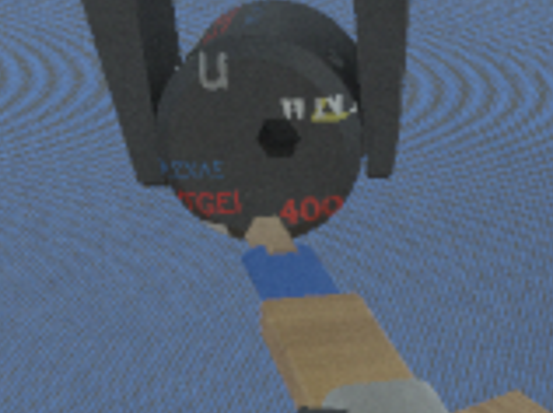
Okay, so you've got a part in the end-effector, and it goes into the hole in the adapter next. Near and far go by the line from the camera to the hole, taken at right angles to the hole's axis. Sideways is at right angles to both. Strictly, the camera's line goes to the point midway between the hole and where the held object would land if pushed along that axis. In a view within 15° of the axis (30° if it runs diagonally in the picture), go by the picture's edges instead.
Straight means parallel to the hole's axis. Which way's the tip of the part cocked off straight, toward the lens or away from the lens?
Away
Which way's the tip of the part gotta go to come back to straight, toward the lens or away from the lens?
Toward
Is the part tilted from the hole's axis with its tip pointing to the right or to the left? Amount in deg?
16 deg left
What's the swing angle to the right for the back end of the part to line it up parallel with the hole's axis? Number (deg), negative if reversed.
-16
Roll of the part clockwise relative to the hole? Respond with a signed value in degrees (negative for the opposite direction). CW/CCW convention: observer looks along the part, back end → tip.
5
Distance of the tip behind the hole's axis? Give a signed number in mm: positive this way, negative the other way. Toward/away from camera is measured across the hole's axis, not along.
1.8
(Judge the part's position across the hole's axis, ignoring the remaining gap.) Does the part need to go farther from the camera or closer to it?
Closer to the camera, by 1.8 mm.
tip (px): (266, 234)
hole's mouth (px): (278, 138)
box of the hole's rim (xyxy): [257, 118, 299, 158]
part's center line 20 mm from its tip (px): (309, 311)
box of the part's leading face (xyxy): [245, 215, 286, 253]
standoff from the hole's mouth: 21.7 mm
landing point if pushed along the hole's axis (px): (292, 161)
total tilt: 18 deg
